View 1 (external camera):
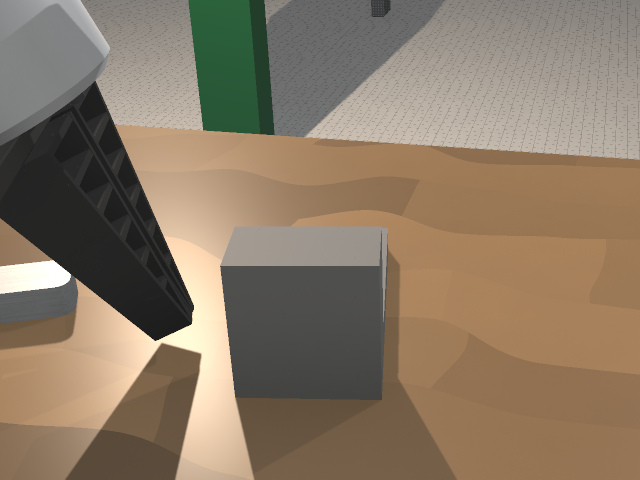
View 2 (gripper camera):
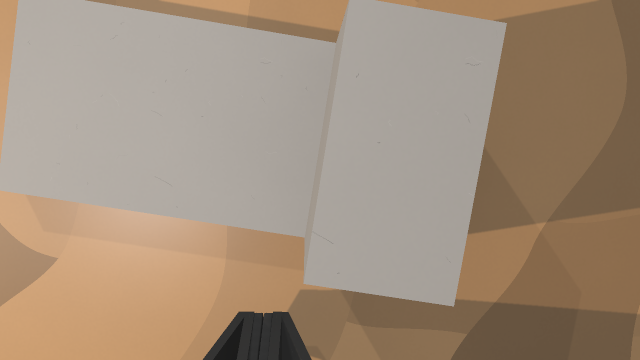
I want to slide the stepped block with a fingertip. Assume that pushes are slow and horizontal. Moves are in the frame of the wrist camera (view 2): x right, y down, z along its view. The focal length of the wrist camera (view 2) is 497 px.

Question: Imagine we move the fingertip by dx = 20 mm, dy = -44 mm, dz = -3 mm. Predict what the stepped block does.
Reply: It slides, and turns counterclockwise by about 25° (seen from above).

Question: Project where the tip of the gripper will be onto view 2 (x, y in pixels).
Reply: (343, 160)

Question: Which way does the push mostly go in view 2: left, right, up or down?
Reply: up

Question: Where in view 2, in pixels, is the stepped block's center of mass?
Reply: (295, 137)

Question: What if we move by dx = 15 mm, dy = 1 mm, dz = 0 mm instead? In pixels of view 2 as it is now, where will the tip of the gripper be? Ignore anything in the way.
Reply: (323, 339)
